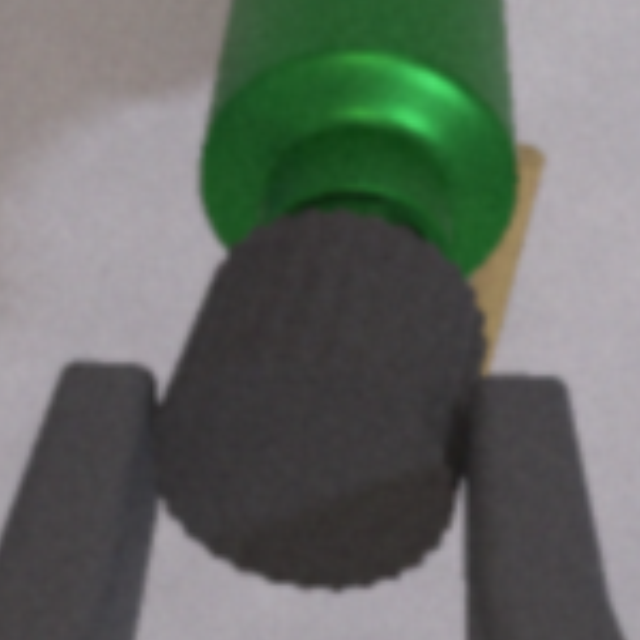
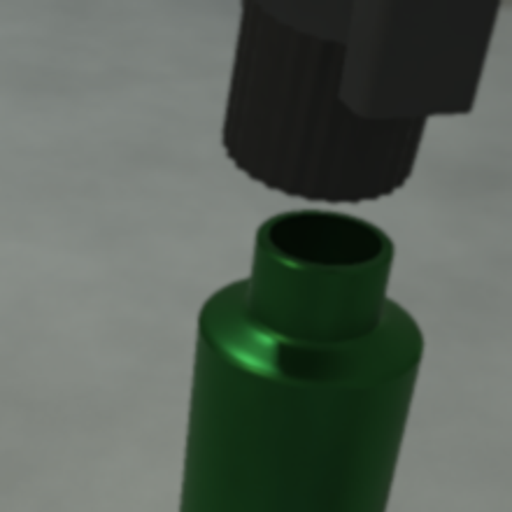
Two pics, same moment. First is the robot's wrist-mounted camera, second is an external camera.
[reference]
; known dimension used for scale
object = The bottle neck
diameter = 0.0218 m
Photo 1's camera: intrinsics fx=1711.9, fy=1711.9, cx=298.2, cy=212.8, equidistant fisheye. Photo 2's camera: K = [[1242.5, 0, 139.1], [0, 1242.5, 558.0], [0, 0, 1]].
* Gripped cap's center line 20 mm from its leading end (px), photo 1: (304, 464)
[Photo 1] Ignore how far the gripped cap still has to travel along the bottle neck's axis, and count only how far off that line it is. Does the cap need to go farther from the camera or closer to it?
Farther from the camera, by 3.8 mm.
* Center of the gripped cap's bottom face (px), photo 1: (346, 327)
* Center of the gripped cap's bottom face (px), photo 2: (317, 149)
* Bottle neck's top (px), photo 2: (325, 238)
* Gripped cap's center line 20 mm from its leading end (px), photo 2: (347, 15)
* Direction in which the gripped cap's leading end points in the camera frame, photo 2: [-0.10, 0.66, 0.75]
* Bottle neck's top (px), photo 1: (353, 269)
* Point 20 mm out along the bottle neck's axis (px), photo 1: (345, 391)
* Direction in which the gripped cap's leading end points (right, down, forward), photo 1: [0.21, -0.57, 0.80]
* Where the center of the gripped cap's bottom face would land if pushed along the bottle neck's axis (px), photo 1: (351, 240)
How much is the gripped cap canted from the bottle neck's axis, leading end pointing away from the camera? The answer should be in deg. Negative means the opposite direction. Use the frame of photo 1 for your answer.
-1
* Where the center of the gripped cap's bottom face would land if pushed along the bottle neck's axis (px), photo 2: (303, 241)
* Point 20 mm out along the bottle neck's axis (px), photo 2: (346, 111)
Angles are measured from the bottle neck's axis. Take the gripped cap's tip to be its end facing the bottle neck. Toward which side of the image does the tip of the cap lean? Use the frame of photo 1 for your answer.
Right
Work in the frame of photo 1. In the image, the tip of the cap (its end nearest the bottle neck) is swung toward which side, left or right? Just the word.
right
